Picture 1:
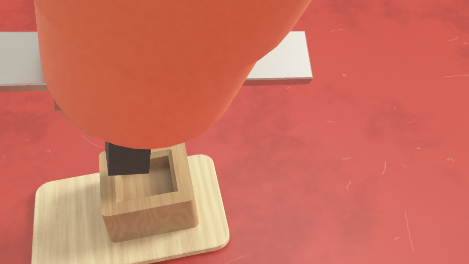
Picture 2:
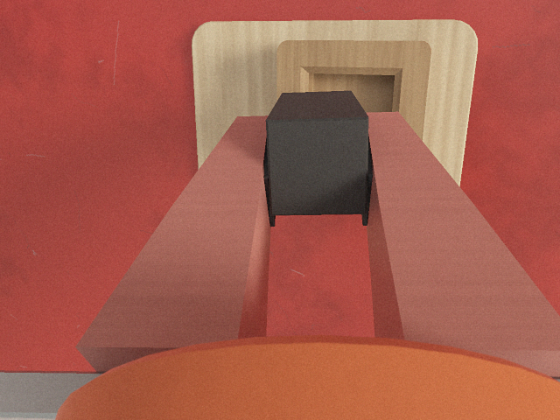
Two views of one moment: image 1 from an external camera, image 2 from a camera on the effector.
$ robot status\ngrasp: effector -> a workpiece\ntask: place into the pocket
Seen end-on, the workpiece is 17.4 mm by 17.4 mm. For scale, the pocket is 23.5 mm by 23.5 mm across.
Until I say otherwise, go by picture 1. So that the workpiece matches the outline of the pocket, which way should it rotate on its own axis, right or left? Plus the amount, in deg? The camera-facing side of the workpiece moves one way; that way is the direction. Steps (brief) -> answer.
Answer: Across its tip, its midline runs from [106, 162] to [146, 160]
Matched to the pocket, that would run from [106, 161] to [146, 160]
So it's rolled about 2° right
Answer: Left, 2 degrees
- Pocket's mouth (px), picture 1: [144, 174]
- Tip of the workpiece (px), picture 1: [126, 161]
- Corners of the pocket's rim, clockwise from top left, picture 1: [117, 161], [167, 152], [173, 188], [120, 198]
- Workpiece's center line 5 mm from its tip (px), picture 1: [127, 153]
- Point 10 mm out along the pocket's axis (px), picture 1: [140, 159]
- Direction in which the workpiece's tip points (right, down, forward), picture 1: [-0.15, 0.74, 0.65]
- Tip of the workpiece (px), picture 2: [316, 125]
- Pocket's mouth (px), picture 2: [347, 118]
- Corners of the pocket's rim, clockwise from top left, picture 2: [307, 73], [394, 75], [387, 163], [305, 157]
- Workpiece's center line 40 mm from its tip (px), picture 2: [317, 163]
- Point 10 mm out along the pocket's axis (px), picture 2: [341, 124]
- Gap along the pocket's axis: 11.1 mm
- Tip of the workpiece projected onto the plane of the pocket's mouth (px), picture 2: [325, 119]
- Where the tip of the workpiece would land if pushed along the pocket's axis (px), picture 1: [131, 178]
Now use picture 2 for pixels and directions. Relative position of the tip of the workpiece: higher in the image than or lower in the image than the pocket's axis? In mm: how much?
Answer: Lower, 0.5 mm
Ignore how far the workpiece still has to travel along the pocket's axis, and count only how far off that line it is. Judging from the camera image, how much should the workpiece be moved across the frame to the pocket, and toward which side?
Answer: 6.2 mm toward the right
